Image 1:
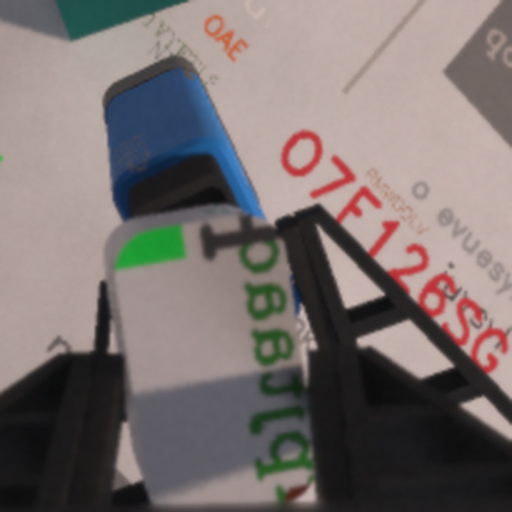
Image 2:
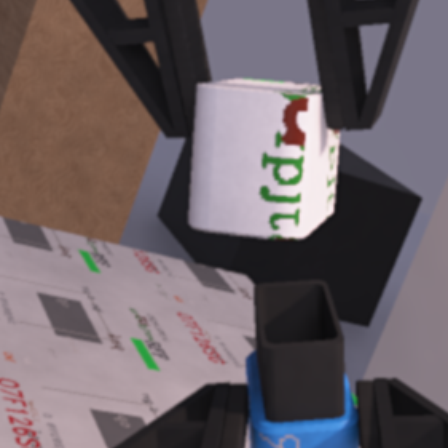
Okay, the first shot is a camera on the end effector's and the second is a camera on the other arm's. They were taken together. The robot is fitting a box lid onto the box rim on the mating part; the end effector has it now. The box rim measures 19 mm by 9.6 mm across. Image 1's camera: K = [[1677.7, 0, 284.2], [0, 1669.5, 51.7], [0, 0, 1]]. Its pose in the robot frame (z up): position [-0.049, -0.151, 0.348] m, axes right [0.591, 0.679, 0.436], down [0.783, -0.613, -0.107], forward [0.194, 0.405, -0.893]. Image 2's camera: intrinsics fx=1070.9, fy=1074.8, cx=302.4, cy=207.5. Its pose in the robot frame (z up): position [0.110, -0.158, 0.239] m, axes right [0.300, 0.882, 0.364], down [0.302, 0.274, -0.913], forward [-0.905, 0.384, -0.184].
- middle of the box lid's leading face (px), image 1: [194, 341]
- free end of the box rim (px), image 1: [216, 279]
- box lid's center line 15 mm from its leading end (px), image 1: [216, 367]
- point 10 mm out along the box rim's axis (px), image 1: [225, 311]
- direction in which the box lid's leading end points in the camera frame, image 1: [-0.16, 0.04, 0.99]
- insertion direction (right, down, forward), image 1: [-0.12, -0.15, 0.98]
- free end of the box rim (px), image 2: [296, 311]
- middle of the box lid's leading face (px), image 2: [264, 218]
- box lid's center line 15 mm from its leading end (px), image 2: [274, 90]
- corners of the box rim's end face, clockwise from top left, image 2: [252, 284], [325, 279], [346, 343], [262, 349]
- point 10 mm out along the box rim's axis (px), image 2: [293, 234]
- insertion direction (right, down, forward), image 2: [0.03, 0.95, 0.33]
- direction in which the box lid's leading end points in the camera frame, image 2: [-0.08, 0.98, 0.17]
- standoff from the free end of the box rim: 12.4 mm
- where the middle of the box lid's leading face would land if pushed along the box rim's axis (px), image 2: [268, 315]
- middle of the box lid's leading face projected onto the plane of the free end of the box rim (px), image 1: [185, 298]
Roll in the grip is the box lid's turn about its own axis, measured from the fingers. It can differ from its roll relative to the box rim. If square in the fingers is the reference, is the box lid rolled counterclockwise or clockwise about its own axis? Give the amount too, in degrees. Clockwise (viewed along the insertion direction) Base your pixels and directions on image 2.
counterclockwise, 8°
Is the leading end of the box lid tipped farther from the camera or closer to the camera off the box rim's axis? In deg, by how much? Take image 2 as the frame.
closer, 9°
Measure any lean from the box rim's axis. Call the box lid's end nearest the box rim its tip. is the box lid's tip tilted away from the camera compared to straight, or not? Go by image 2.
no
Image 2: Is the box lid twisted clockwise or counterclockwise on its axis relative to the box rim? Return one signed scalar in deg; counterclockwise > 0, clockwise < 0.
-18
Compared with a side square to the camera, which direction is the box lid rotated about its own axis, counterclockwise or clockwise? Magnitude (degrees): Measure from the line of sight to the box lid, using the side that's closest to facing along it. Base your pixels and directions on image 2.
clockwise, 13°
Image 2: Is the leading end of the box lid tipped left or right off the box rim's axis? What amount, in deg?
left, 6°
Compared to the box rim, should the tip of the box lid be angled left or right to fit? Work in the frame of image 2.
Right.
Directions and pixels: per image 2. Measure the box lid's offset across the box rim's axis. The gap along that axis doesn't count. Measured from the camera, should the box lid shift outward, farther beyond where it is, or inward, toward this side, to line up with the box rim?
Outward
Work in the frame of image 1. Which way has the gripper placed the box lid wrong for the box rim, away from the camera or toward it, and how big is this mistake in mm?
Away from the camera, 1.1 mm.
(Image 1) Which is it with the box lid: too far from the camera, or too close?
Too far from the camera, 1.1 mm.
